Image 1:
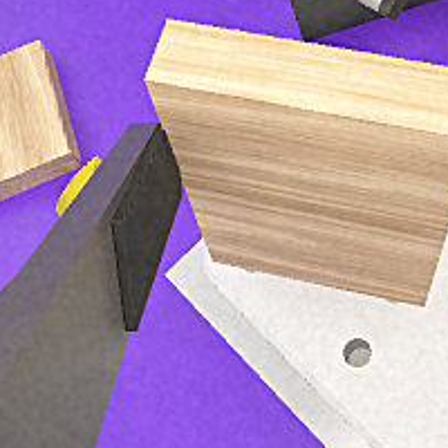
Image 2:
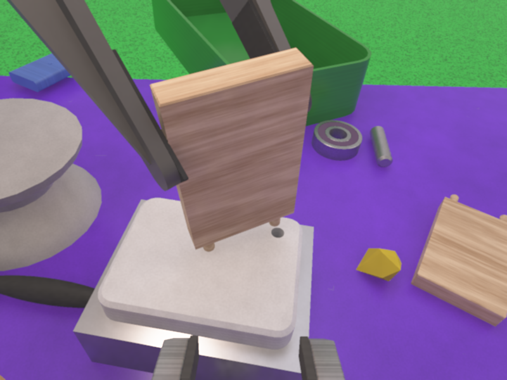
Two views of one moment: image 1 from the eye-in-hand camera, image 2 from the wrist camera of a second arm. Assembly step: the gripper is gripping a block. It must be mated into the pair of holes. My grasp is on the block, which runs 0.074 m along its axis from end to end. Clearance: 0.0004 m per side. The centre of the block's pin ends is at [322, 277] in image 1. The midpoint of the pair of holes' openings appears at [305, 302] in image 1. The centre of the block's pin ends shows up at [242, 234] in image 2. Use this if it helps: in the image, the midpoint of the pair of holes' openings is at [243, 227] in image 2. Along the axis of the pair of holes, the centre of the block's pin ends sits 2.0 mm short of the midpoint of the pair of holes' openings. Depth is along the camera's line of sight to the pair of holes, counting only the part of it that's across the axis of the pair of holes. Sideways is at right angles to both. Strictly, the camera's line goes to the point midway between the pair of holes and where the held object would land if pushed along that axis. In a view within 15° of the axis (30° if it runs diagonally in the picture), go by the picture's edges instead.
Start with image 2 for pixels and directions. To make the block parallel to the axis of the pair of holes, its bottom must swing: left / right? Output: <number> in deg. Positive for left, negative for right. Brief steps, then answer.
Bottom at [242, 234]
50 mm back along its center line: [237, 144]
If it were straight, that would be at [250, 133]
The difference has a component of 11.5 px left
At about 3.31 px/mm, that's 11.5 / 3.31 = 3.5 mm
Its upper end leans asin(3.5 / 50) = 4° that way, so its bottom points right
Answer: 4
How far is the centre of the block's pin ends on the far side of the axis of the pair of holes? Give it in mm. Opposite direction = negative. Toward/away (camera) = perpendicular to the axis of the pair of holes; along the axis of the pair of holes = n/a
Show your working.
Image 2: bottom at [242, 234], pair of holes at [243, 227]
Image 1: bottom at [322, 277], pair of holes at [305, 302]
Let g be the gap along the axis, d the offset away from image 2's camera, and s the offset to the right in image 2
s ≈ -0.3 mm
In image 2 it looks -3.0 mm out along the axis: 0.64 g + 0.77 d = -3.0
In image 1 it looks 5.4 mm across the axis (right is positive): -0.94 d - 0.34 s = 5.4
Solving: g = 2.1 mm, d = -5.6 mm
Answer: -5.6
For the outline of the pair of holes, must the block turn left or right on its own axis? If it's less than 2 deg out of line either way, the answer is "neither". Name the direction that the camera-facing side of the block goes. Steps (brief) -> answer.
Across its bottom, its midline runs from [203, 249] to [279, 220]
Matched to the pair of holes, that would run from [202, 229] to [283, 239]
So it's rolled about 33° right
Answer: left
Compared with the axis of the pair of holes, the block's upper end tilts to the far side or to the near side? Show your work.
Bottom at [242, 234]
50 mm back along its center line: [237, 144]
If it were straight, that would be at [250, 133]
The difference has a component of 11.4 px to the near side
At about 1.99 px/mm, that's 11.4 / 1.99 = 5.7 mm
Its upper end leans asin(5.7 / 50) = 7° that way, so its bottom points to the far side
Answer: near side
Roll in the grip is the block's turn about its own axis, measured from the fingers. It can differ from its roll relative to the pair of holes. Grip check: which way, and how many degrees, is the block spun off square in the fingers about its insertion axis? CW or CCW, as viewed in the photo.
CW 15°
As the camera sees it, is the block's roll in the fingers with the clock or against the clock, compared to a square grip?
with the clock
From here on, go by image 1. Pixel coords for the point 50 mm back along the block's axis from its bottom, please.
[317, 164]
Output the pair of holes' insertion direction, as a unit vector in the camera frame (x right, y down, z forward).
[0.16, 0.45, 0.88]
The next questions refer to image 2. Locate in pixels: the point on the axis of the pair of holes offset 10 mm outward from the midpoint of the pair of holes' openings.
[245, 211]
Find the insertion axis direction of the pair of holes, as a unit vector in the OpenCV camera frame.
[-0.07, 0.71, 0.70]
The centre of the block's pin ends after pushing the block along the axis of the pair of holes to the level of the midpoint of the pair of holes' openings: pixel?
[242, 237]
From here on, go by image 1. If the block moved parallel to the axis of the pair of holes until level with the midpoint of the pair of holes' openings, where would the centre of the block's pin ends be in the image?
[323, 280]
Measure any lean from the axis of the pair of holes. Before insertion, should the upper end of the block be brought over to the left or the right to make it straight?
left
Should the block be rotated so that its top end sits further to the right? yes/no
no
